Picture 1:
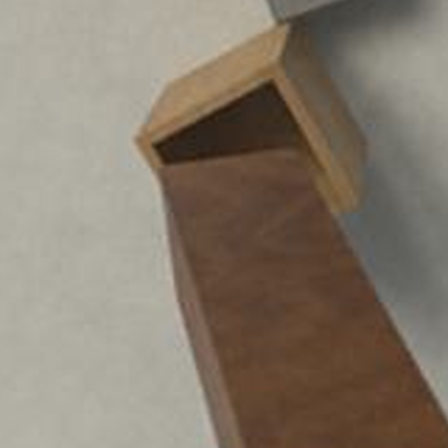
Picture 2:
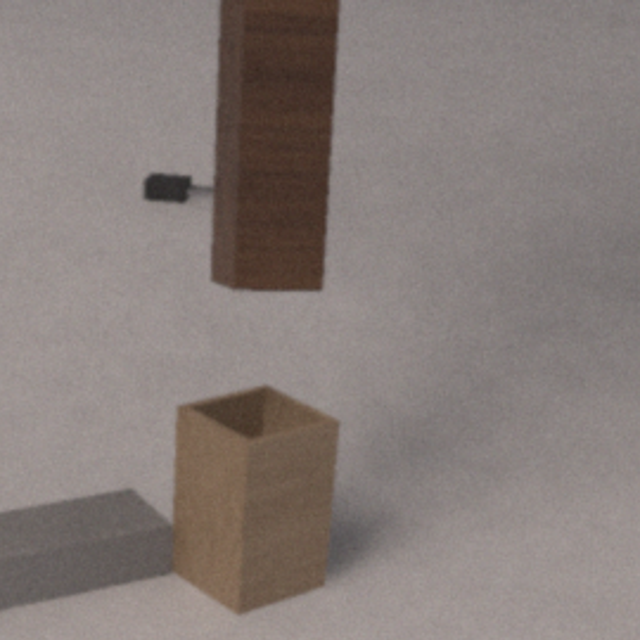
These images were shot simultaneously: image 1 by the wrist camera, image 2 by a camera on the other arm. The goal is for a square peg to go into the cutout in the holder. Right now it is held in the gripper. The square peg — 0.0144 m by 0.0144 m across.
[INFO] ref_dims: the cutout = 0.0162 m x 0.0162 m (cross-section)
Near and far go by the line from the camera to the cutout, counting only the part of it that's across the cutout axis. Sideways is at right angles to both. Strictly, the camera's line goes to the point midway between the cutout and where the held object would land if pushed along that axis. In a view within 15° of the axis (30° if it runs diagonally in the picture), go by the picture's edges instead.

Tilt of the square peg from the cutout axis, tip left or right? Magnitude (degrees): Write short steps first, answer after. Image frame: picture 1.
Tip at (234, 221)
50 mm back along its center line: (304, 394)
If it were straight, that would be at (177, 384)
The difference has a component of 123.1 px right
At about 12.12 px/mm, that's 123.1 / 12.12 = 10.2 mm
Its rear end leans asin(10.2 / 50) = 12° that way, so its tip points left
=> left, 12°
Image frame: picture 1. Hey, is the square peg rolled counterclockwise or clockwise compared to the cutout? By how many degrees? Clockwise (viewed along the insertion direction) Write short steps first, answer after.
Across its tip, its midline runs from (170, 231) to (297, 212)
Matched to the cutout, that would run from (179, 254) to (289, 189)
So it's rolled about 23° clockwise
=> clockwise, 23°
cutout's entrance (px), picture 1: (247, 172)
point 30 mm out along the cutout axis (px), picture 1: (221, 244)
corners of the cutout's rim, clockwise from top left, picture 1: (150, 144), (272, 78), (342, 199), (222, 263)
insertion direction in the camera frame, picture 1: [0.01, -0.32, 0.95]
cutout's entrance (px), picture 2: (257, 413)
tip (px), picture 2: (265, 286)
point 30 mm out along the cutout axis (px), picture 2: (269, 231)
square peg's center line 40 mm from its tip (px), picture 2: (278, 12)
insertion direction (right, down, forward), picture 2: [-0.04, 0.85, 0.53]
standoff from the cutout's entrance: 21.1 mm
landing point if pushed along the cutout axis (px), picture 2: (257, 412)
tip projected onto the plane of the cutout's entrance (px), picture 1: (251, 172)
